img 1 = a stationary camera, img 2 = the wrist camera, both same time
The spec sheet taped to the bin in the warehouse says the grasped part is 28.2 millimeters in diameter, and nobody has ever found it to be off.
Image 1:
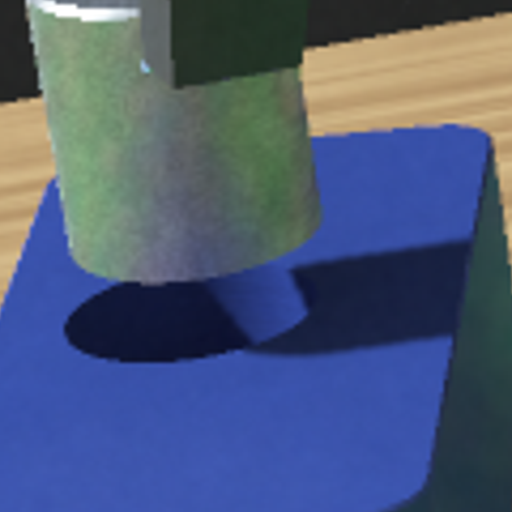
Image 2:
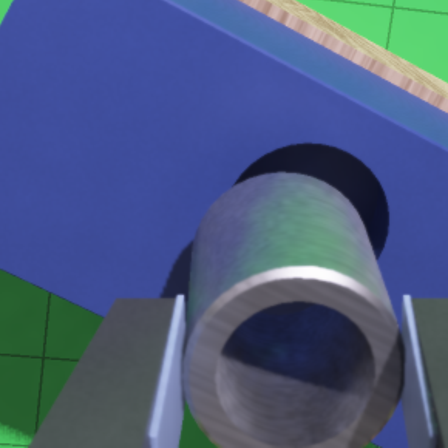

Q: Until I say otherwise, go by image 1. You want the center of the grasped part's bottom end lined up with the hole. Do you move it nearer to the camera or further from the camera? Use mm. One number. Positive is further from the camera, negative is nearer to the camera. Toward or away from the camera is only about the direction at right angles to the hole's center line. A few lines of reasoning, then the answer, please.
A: Image 1: leading end at [196, 232], hole at [191, 311]
Image 2: leading end at [280, 256], hole at [306, 223]
Let g be the gap along the axis, d the offset away from image 1's camera, and s the offset to the right in image 1
s ≈ 2.1 mm
In image 1 it looks 8.6 mm out along the axis: 0.93 g + 0.37 d = 8.6
In image 2 it looks -5.1 mm across the axis (right is positive): 0.86 d - 0.52 s = -5.1
Solving: g = 11.1 mm, d = -4.7 mm
So: 4.7
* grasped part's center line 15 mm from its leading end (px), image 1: [176, 108]
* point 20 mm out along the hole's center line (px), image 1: [163, 148]
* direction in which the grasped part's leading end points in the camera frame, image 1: [0.08, 0.91, 0.40]
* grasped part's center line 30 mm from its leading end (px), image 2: [294, 366]
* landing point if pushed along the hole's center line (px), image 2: [276, 226]
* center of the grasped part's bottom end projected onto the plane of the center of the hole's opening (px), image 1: [212, 323]
